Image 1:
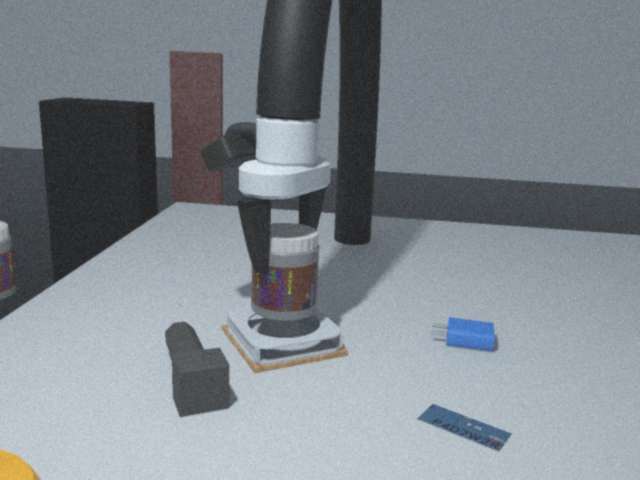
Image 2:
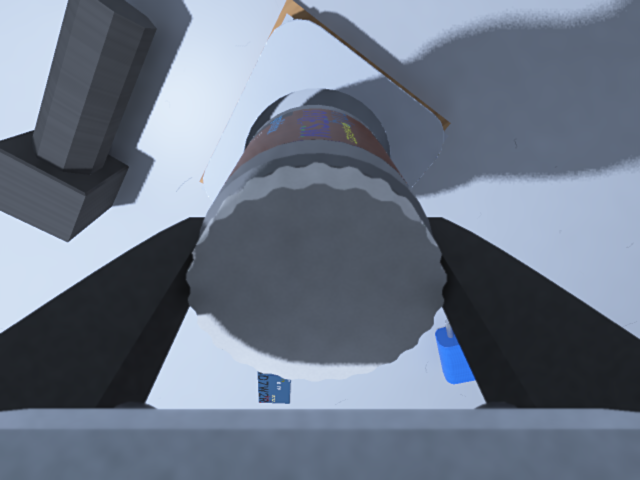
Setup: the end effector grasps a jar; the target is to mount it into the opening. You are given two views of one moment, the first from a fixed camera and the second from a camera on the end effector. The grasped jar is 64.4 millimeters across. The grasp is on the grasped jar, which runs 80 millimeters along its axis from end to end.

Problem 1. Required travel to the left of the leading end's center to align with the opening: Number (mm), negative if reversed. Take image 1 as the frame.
-0.7

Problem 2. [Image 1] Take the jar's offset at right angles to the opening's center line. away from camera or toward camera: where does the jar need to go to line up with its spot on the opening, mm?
away from camera, 1.0 mm

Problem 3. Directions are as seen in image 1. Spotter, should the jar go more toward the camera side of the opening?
No

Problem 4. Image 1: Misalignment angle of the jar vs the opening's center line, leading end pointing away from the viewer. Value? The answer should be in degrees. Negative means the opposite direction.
0

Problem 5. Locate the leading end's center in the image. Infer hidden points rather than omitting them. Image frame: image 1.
[283, 308]

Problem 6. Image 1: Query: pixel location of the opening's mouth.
[284, 322]

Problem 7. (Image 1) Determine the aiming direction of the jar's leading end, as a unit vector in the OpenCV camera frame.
[-0.05, 0.96, 0.28]

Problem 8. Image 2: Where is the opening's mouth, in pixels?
[317, 168]

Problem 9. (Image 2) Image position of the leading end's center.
[314, 179]

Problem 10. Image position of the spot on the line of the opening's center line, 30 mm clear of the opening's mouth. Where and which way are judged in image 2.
[317, 193]

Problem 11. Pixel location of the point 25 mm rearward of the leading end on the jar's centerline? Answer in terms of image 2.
[315, 203]

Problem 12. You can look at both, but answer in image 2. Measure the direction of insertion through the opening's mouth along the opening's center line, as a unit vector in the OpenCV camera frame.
[0.00, -0.52, 0.85]

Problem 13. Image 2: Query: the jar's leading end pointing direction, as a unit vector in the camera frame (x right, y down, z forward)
[-0.01, -0.52, 0.85]

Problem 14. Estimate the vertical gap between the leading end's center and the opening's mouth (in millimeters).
15.0 mm

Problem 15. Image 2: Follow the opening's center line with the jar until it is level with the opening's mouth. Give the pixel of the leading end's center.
[314, 168]

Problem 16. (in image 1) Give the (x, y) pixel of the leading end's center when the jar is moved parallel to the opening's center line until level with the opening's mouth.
[283, 322]
